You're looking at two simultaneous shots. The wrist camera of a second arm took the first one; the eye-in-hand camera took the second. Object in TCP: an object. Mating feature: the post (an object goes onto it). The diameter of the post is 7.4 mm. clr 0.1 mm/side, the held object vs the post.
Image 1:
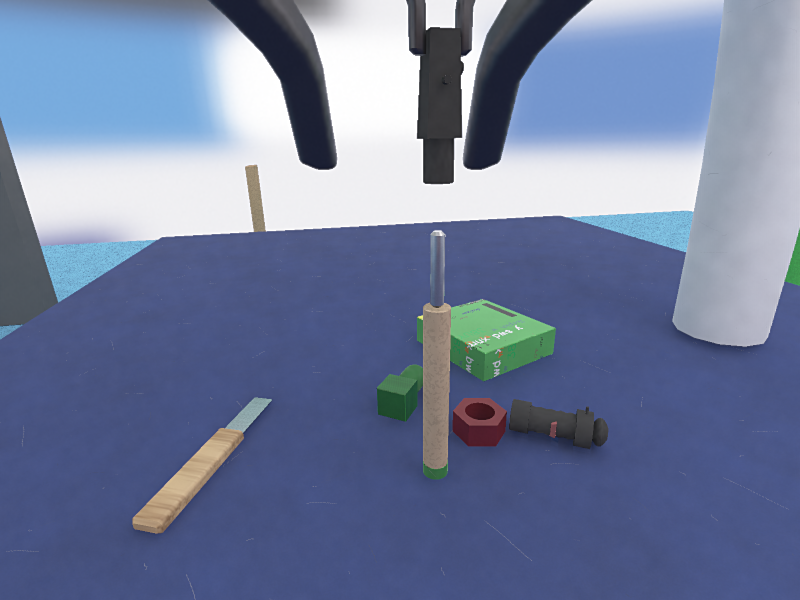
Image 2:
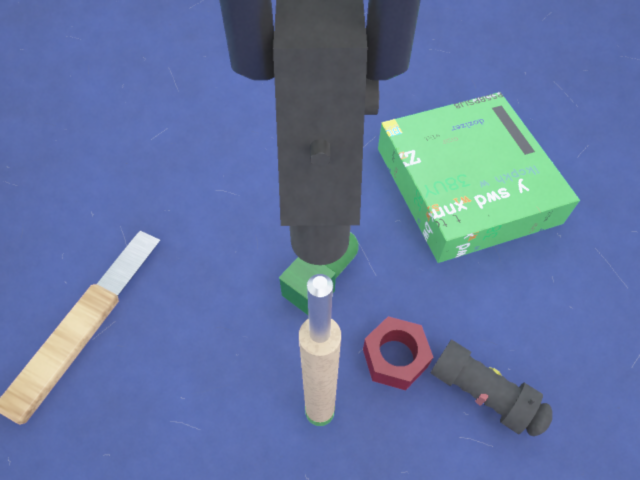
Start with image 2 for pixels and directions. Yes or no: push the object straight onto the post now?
Yes. It's lined up and straight, so guide it straight on.
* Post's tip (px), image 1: (437, 231)
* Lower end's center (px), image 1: (438, 182)
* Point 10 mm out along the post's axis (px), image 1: (438, 211)
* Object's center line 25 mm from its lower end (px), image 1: (439, 127)
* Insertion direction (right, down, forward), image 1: [0.02, 0.94, 0.35]
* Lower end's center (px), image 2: (319, 240)
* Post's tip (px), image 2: (319, 282)
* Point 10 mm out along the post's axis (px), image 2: (319, 266)
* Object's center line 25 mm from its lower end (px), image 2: (319, 178)
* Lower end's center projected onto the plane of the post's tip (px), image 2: (319, 282)
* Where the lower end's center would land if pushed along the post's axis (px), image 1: (437, 231)
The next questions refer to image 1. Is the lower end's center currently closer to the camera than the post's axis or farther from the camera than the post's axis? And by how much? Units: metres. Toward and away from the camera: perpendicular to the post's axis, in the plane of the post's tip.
0.000 m
